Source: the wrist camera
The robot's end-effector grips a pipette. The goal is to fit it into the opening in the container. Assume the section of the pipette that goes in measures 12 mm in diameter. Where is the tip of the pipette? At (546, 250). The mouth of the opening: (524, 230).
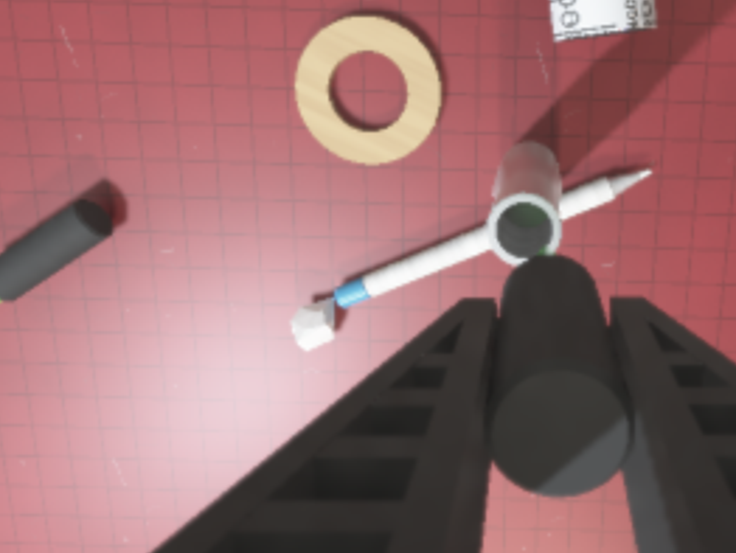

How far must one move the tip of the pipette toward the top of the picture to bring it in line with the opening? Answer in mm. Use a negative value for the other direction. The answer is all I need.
1.5

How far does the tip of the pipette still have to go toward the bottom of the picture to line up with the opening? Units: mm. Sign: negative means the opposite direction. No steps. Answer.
-1.5

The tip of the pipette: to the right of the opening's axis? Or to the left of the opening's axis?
Right

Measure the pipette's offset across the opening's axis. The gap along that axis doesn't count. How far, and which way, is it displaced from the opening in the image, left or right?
4.8 mm right

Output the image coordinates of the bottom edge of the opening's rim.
(524, 258)

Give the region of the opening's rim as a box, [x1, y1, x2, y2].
[495, 202, 553, 258]

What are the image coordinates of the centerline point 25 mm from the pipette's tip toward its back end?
(548, 284)

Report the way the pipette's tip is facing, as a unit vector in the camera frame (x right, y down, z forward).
[-0.01, -0.24, 0.97]

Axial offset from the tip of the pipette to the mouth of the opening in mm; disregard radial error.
Hard to tell from nearly end-on: roughly 6 to 24 mm. A side view would settle it.

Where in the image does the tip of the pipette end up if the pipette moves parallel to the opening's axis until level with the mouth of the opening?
(545, 237)

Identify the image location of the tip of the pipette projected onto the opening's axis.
(523, 243)

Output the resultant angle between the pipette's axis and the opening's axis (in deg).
0
